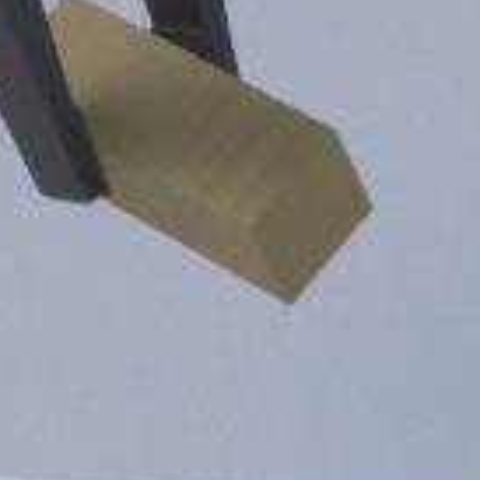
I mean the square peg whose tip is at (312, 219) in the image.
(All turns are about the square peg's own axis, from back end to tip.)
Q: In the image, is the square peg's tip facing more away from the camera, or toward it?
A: Toward
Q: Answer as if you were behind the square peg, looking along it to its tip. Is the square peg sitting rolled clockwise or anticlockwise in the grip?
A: Clockwise
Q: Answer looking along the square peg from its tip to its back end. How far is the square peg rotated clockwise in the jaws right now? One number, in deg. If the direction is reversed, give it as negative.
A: -21
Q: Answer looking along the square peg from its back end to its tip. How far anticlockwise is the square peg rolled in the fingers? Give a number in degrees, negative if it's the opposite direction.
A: -21
